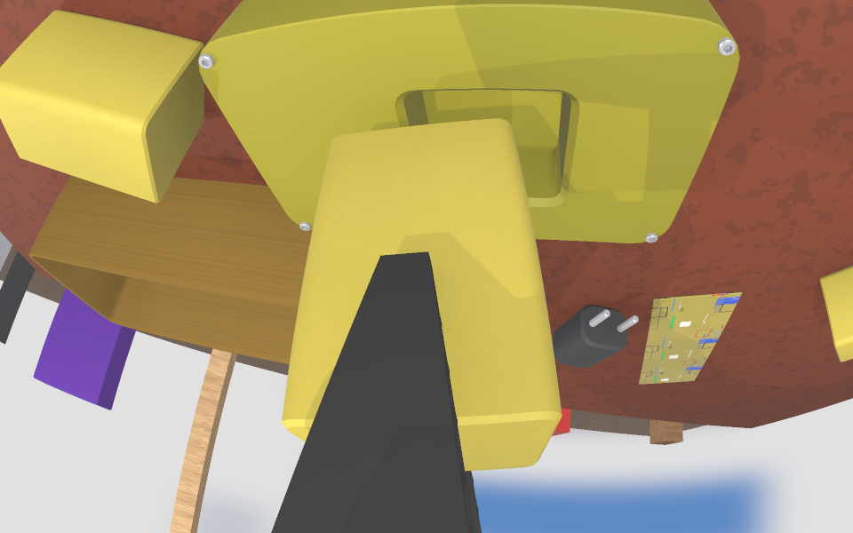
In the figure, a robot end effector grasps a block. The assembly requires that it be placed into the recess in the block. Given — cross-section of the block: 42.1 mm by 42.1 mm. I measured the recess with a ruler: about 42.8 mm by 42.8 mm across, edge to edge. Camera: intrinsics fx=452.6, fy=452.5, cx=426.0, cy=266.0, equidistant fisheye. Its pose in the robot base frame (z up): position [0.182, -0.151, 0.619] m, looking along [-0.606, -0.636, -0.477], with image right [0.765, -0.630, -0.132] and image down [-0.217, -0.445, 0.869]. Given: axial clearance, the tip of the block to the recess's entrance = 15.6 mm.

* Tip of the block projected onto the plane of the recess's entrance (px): [437, 145]
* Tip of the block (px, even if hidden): [429, 188]
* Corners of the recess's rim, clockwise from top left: [399, 96], [573, 96], [559, 203], [425, 200]
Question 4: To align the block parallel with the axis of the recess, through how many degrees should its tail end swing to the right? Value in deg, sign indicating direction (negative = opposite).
-7
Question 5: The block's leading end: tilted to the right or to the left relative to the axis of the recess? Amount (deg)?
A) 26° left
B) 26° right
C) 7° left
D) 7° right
C
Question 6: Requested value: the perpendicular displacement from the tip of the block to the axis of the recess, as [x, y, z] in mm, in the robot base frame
[10.3, -10.4, 0.0]
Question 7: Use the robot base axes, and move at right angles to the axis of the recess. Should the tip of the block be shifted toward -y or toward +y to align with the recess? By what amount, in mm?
10 mm -y
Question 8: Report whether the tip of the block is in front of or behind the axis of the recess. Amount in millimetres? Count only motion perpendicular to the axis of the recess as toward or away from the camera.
1 mm in front
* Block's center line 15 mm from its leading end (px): [430, 233]
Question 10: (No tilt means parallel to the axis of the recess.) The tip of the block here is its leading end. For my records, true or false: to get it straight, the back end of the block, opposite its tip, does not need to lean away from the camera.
False
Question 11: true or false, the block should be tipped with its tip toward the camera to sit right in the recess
true
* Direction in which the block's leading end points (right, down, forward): [0.00, -0.82, 0.58]
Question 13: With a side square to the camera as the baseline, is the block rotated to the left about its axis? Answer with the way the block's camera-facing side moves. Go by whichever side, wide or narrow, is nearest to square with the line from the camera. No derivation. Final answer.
Yes
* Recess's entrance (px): [489, 154]
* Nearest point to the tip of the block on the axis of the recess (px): [486, 198]
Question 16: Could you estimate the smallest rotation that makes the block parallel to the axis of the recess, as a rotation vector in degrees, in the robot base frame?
[0, -10, 0]
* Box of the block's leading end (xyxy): [332, 118, 508, 243]
